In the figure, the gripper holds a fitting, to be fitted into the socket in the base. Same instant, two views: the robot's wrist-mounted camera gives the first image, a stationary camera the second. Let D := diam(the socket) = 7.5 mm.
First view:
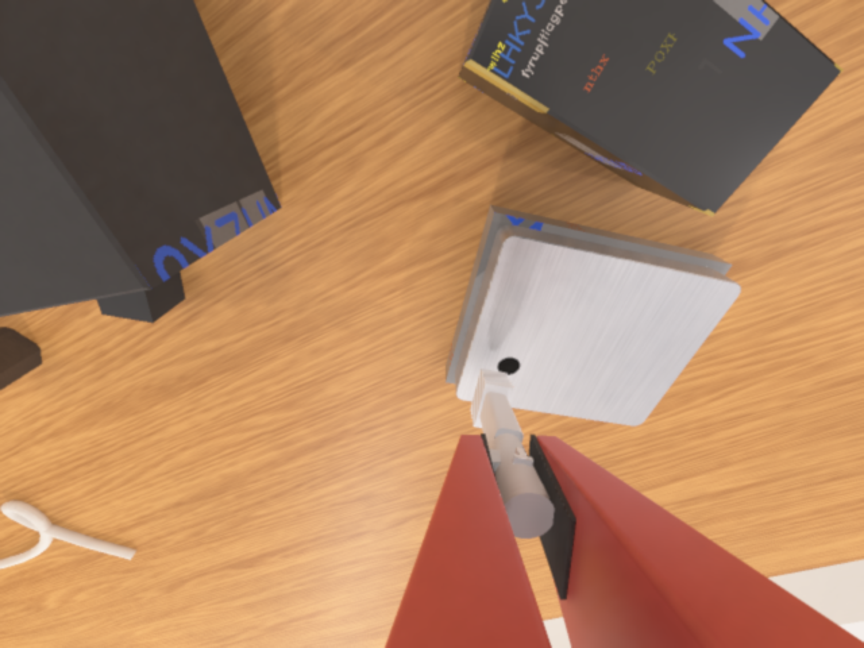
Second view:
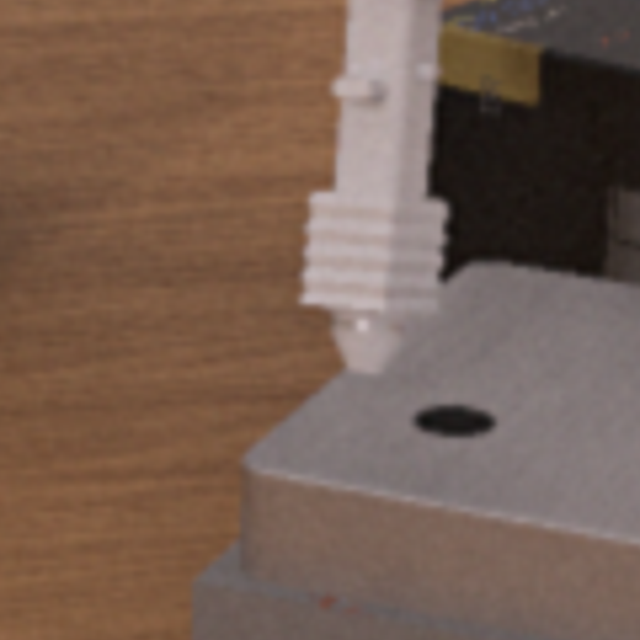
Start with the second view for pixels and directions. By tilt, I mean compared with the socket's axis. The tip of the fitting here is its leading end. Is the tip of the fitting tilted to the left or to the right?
The tip is tilted to the left.
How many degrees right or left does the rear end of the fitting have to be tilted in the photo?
2.9° left.
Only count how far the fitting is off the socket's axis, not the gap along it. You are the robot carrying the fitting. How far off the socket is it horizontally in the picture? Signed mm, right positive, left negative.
-8 mm
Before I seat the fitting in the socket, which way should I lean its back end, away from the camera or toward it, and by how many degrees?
Toward the camera, by 18.8 degrees.
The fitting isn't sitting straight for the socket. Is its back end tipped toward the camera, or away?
Away
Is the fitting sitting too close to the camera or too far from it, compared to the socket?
Too close
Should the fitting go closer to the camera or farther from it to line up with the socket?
Farther
